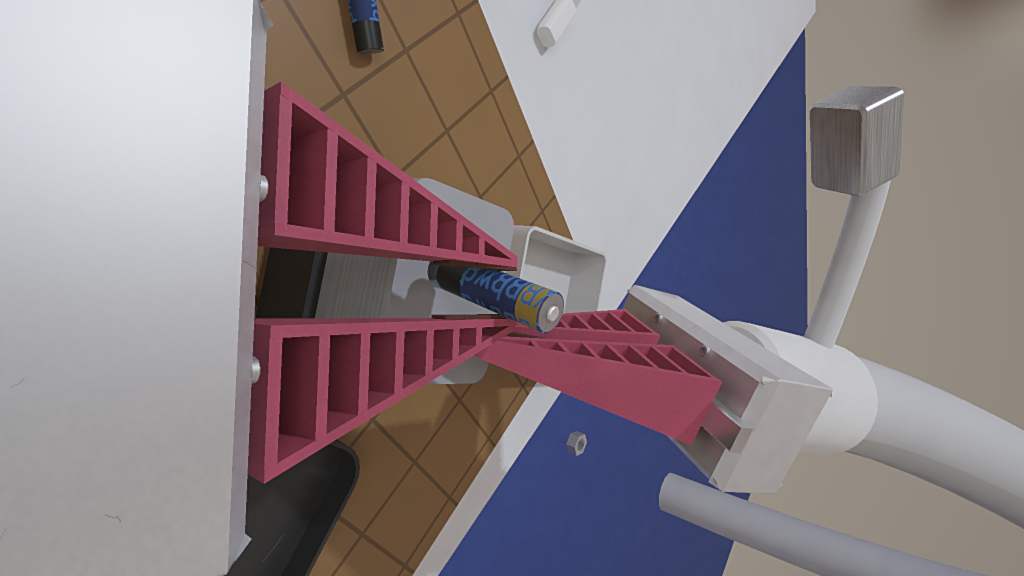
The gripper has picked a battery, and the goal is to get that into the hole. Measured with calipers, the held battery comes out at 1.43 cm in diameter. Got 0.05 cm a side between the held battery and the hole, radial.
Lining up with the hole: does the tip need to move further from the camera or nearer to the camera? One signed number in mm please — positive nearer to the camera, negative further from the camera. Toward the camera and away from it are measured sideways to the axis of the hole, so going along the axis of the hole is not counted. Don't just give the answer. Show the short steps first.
Tip at (450, 272), hole at (441, 270)
Gap along the axis ≈ 13.6 mm
Pushed straight in, it lands at (427, 269)
Its miss has a component of 14.4 px nearer to the camera
Scale that way ≈ 1.86 px/mm
Offset = 14.4 / 1.86 = 7.7 mm
Final answer: -7.7
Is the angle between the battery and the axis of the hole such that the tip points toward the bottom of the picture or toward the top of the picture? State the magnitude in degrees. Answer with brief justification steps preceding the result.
Tip at (450, 272)
50 mm back along its center line: (551, 313)
If it were straight, that would be at (555, 289)
The difference has a component of 24.1 px toward the bottom of the picture
At about 3.09 px/mm, that's 24.1 / 3.09 = 7.8 mm
Its back end leans asin(7.8 / 50) = 9° that way, so its tip points toward the top of the picture
Final answer: Up, 9 degrees
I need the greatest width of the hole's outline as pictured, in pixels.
37 px
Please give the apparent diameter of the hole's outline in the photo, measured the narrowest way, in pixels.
27 px
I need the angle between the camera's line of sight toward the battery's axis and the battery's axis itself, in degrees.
44 degrees
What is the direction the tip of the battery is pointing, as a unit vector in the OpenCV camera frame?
[-0.74, -0.28, 0.62]
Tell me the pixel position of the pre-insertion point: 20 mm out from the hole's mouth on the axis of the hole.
(476, 275)
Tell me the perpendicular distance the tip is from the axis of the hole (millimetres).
7.7 mm
